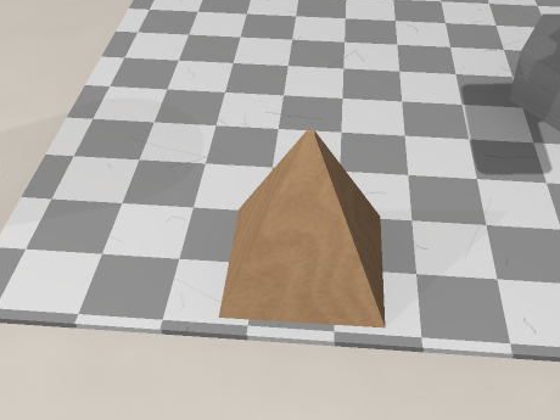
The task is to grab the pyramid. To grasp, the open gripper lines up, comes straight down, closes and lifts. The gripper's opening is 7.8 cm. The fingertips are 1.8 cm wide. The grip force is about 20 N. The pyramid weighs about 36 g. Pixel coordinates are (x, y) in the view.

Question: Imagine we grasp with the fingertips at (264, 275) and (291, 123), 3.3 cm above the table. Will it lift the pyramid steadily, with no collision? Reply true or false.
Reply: true
